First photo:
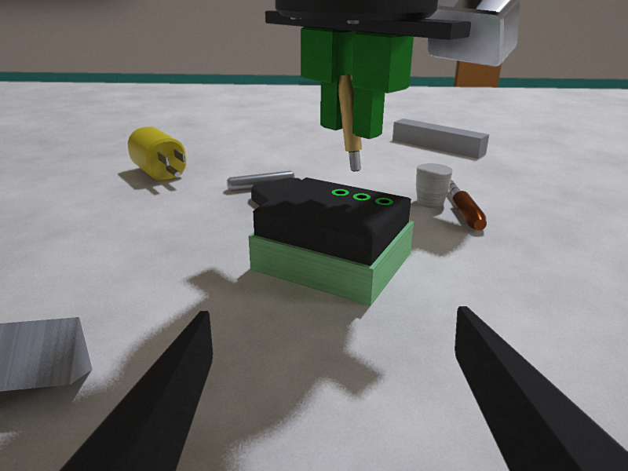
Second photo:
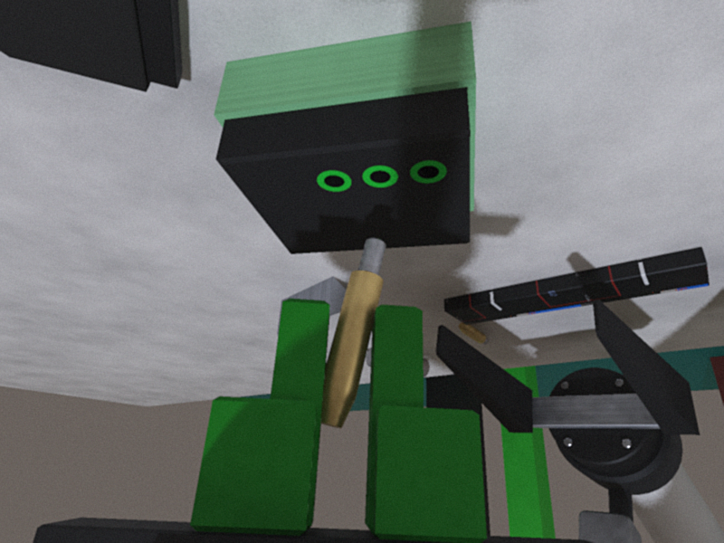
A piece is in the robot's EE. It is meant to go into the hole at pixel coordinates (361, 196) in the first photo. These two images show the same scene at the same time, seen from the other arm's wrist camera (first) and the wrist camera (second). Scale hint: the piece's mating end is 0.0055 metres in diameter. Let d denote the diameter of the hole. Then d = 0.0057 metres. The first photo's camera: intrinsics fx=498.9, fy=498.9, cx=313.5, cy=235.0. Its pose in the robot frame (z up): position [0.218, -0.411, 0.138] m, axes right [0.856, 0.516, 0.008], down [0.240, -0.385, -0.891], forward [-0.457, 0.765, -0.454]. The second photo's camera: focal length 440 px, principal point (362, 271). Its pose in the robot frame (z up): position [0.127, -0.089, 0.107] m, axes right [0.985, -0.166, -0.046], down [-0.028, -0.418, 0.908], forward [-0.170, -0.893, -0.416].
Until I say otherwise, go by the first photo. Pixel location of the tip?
(356, 170)
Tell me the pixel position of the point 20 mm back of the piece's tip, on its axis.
(351, 131)
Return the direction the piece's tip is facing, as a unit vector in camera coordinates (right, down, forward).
[0.14, 0.93, 0.34]
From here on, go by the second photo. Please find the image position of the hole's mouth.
(380, 176)
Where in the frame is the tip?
(376, 241)
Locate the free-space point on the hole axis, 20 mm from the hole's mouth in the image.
(377, 242)
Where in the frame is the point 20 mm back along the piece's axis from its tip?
(358, 310)
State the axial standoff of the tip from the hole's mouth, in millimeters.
16.3
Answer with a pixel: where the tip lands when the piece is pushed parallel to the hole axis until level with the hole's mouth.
(378, 190)
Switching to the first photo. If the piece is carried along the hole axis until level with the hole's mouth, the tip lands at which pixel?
(354, 200)
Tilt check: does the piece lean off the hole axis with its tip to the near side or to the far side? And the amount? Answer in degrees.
6 degrees to the near side
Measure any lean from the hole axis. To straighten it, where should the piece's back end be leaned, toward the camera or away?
It should be leaned toward the camera.
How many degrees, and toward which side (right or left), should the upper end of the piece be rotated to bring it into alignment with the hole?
9° to the right
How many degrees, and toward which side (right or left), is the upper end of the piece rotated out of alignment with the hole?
9° to the left
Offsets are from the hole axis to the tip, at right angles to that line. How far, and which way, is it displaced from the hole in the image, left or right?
3.7 mm left
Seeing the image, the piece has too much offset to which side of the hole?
The left
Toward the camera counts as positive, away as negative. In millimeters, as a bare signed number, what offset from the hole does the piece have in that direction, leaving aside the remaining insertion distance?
4.8
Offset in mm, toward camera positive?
4.8 mm
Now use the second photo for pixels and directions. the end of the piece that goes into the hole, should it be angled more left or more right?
left
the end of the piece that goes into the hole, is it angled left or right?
right
